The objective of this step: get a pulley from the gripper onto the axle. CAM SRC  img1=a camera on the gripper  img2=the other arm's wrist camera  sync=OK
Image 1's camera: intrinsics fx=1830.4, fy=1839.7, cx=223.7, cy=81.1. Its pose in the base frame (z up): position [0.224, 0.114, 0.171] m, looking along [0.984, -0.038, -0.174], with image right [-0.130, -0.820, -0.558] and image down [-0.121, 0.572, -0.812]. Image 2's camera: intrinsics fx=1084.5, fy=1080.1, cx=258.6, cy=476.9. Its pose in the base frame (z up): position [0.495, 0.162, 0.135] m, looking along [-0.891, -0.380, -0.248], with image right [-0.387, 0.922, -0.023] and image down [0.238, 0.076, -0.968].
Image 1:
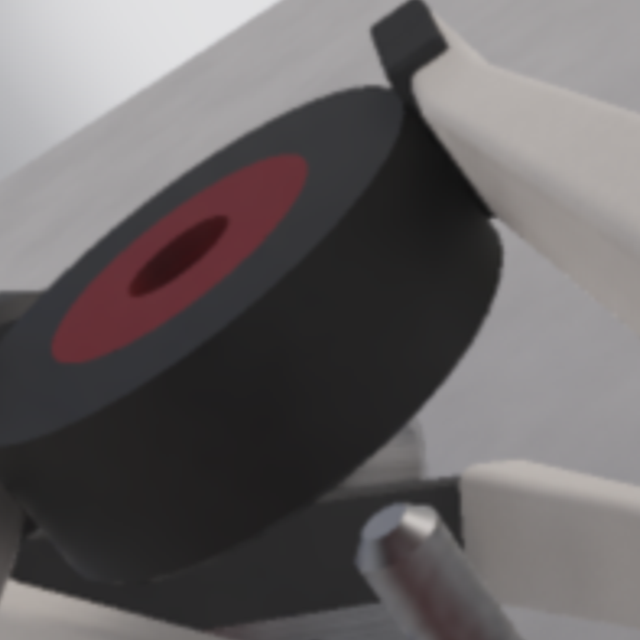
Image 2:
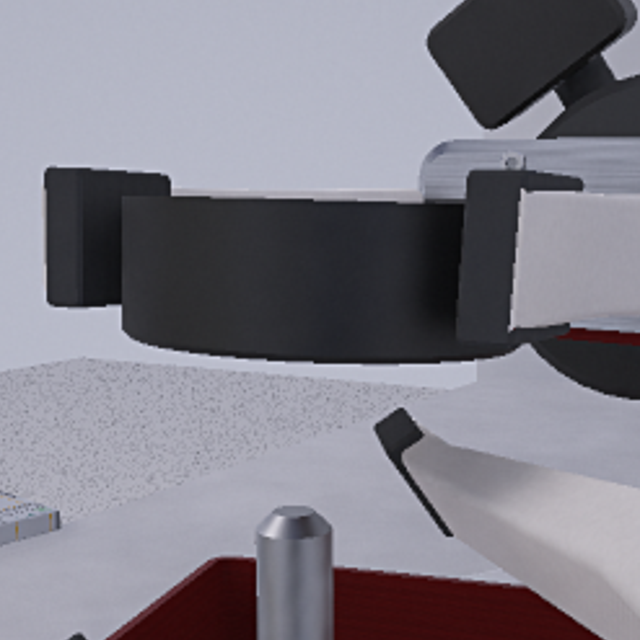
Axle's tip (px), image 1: (384, 522)
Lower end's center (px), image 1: (284, 392)
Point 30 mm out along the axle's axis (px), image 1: (203, 264)
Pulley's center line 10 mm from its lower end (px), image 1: (216, 304)
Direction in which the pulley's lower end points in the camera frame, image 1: [0.59, 0.78, 0.21]
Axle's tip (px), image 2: (293, 511)
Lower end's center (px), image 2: (320, 338)
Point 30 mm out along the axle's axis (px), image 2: (289, 243)
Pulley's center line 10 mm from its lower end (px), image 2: (324, 251)
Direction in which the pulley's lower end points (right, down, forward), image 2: [-0.03, 0.97, 0.24]
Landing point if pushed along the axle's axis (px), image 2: (321, 492)
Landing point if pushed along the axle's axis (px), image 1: (401, 559)
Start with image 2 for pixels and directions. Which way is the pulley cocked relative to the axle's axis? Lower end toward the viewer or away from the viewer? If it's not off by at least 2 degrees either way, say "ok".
ok
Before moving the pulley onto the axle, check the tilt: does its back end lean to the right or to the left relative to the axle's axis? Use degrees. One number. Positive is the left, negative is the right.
-3
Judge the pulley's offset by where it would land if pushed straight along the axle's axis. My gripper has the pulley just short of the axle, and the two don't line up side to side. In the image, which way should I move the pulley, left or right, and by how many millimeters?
Left, 3 mm
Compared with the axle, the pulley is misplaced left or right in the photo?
Right
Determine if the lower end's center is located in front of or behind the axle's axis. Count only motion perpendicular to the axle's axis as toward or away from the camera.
Behind
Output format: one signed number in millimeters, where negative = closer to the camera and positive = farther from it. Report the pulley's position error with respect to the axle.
8
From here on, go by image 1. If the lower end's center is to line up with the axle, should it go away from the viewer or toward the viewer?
Away
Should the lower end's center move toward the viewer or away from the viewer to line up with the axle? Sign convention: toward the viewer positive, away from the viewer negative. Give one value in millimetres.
-9
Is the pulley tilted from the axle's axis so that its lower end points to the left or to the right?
Right
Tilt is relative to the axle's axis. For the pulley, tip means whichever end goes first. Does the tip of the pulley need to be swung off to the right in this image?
No.
